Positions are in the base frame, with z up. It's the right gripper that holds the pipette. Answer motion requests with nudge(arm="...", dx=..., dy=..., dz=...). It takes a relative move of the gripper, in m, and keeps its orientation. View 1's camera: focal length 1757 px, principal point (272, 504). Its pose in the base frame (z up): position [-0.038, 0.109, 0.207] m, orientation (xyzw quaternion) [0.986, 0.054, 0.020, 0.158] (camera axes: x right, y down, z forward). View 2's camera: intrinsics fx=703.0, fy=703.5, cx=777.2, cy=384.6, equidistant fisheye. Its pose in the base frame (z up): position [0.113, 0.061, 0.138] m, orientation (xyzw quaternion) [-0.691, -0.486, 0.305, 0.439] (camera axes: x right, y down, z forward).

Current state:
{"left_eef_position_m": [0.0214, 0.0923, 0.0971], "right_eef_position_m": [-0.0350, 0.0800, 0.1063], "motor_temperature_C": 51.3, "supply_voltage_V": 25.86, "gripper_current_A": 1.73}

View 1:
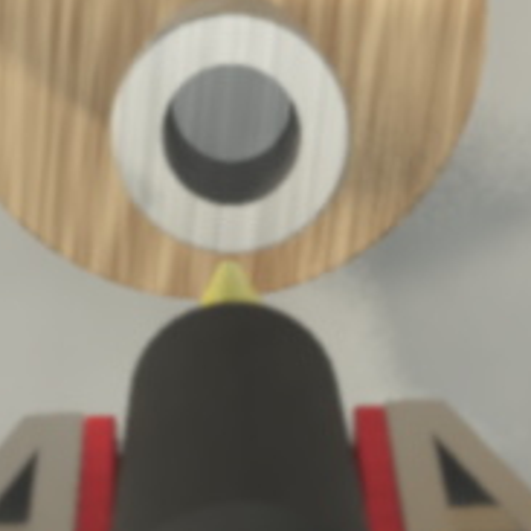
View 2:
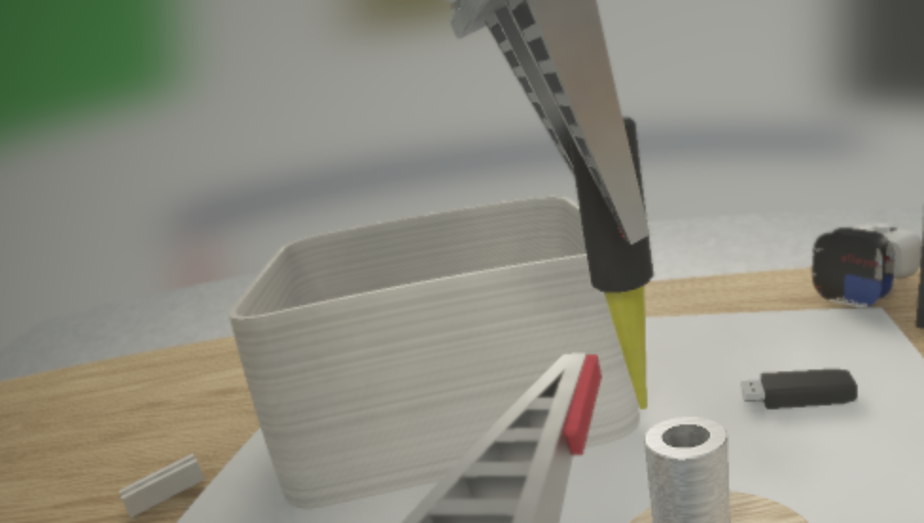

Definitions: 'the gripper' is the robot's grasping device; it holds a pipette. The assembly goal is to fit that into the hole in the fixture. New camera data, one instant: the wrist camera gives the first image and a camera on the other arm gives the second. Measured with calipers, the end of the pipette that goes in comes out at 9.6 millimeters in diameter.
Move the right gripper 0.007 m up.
nudge(arm="right", dx=0.0000, dy=0.0000, dz=0.0070)

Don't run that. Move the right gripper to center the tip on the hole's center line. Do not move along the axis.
nudge(arm="right", dx=-0.0009, dy=0.0100, dz=0.0000)
